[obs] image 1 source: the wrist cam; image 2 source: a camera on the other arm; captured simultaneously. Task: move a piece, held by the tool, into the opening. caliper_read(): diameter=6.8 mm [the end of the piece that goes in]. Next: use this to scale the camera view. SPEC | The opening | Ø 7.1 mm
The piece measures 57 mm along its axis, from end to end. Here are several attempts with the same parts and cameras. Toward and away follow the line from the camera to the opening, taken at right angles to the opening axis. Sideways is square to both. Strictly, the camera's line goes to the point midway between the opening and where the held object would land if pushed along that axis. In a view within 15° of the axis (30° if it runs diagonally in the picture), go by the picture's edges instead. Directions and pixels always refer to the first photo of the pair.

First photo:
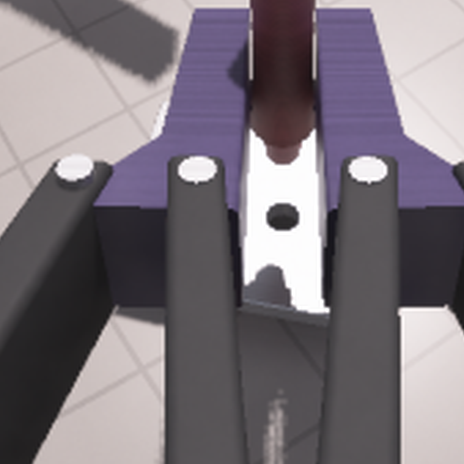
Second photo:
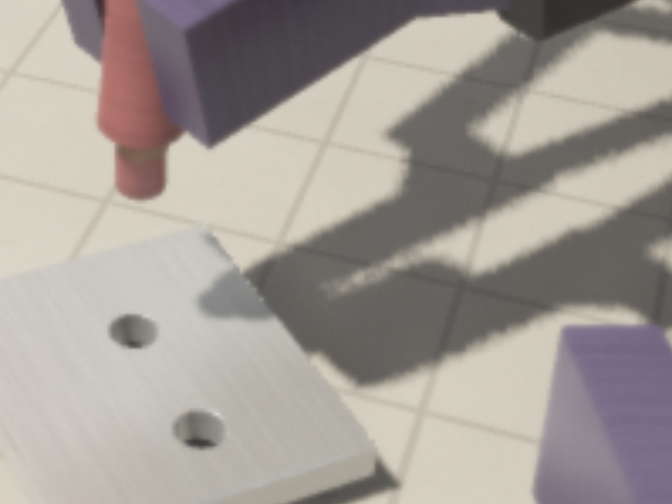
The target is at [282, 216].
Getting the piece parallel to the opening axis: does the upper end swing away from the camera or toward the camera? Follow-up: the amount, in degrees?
0°
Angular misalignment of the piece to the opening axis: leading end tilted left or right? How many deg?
0°
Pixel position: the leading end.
[282, 150]
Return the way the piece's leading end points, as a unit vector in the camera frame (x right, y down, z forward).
[0.00, 0.66, 0.76]
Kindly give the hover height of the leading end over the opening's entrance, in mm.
25.3 mm

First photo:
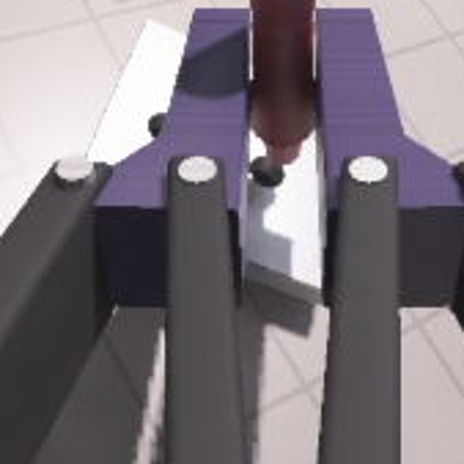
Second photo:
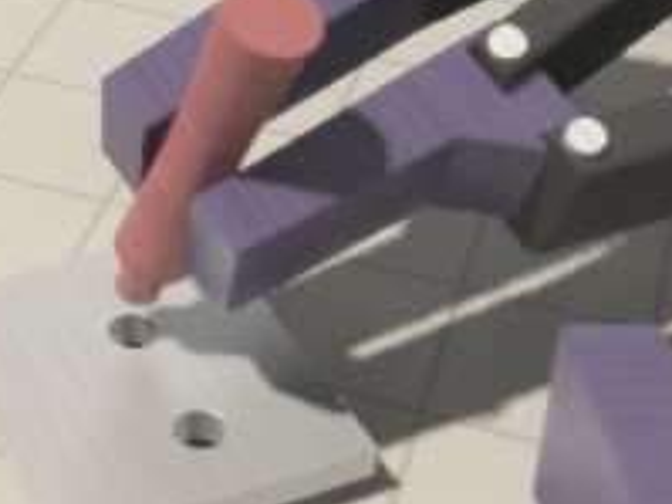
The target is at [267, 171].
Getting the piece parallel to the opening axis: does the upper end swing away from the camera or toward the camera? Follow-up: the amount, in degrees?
away, 11°
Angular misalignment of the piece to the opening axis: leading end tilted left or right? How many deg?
right, 19°
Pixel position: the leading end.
[282, 150]
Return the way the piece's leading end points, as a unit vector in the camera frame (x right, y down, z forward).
[0.00, 0.66, 0.76]
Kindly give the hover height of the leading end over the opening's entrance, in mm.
8.0 mm

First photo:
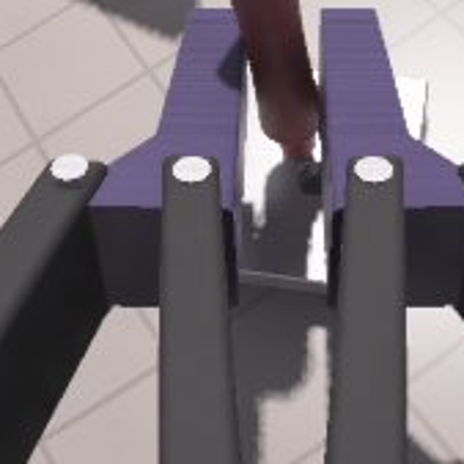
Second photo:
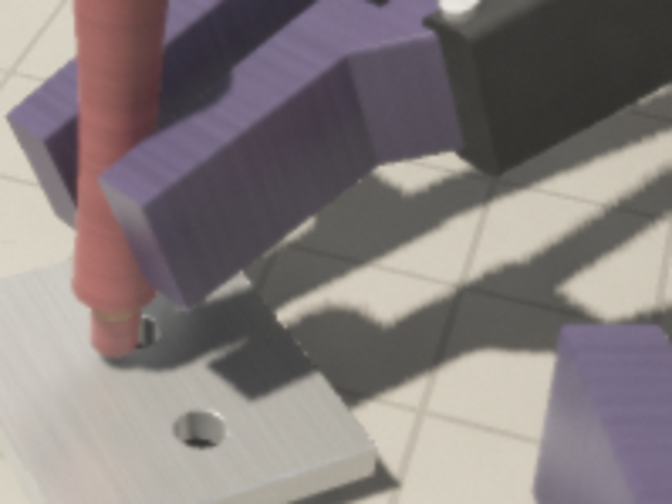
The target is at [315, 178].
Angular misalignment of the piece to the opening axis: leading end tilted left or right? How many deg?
left, 1°
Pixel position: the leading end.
[298, 144]
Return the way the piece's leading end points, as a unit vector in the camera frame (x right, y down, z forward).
[0.13, 0.61, 0.79]
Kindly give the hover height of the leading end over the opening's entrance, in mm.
3.0 mm

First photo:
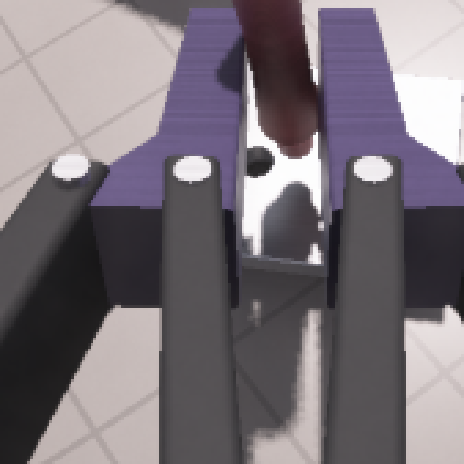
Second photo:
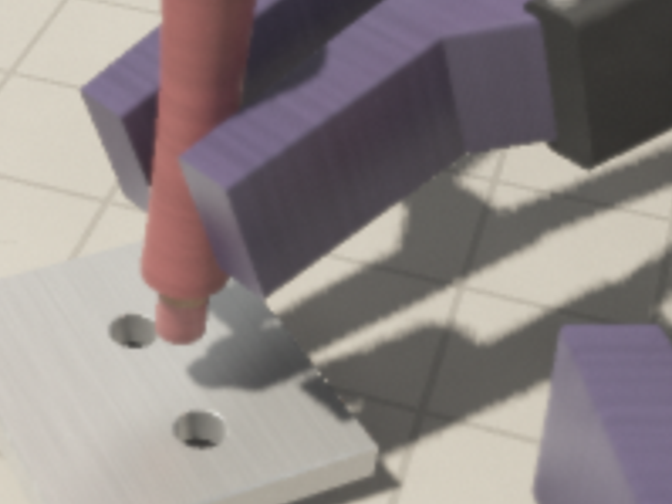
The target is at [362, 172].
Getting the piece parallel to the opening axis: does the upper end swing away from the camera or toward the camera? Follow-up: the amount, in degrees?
away, 1°
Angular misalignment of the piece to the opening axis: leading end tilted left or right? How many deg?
0°
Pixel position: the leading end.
[296, 144]
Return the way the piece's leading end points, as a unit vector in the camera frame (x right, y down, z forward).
[0.11, 0.60, 0.79]
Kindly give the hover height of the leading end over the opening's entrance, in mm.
9.9 mm

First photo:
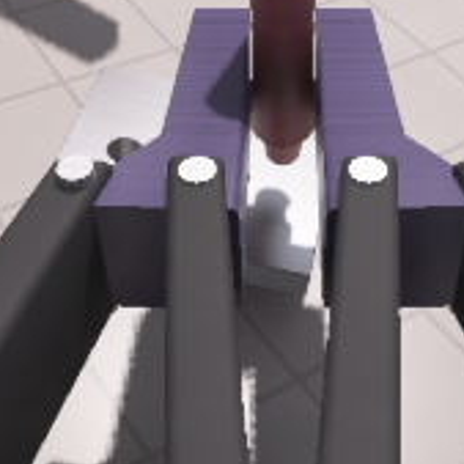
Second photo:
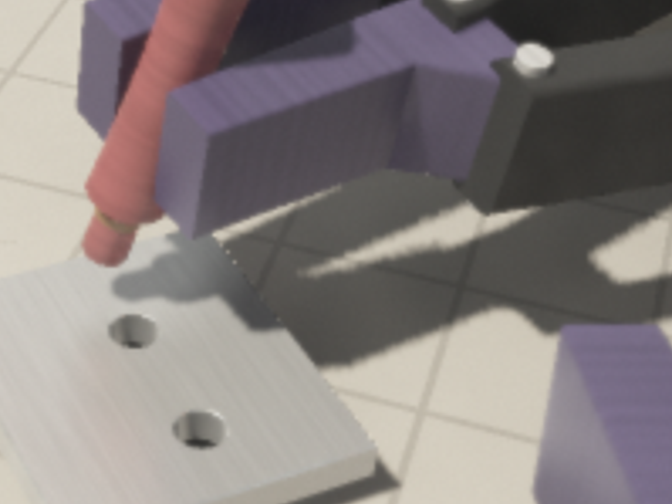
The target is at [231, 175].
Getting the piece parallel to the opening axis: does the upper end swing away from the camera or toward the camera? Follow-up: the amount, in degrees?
away, 15°
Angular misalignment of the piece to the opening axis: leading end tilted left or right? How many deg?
right, 7°
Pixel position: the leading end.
[282, 150]
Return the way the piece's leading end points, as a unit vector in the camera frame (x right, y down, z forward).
[0.00, 0.66, 0.76]
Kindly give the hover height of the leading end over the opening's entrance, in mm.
8.1 mm

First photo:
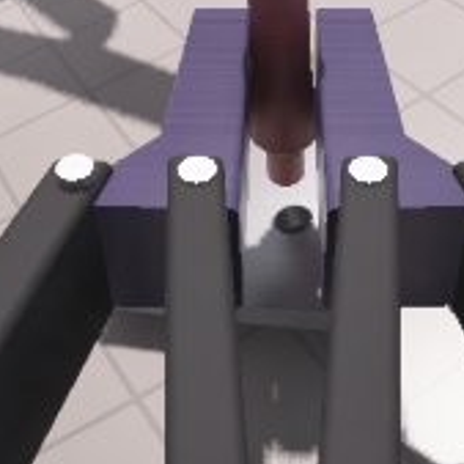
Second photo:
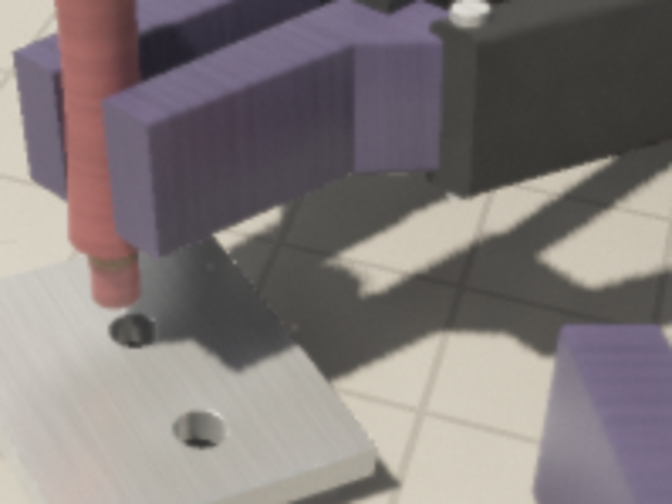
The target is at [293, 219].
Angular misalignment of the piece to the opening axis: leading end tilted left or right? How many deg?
left, 7°
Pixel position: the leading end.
[285, 174]
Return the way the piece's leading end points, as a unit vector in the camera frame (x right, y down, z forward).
[0.03, 0.83, 0.56]
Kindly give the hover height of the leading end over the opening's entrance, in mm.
8.2 mm
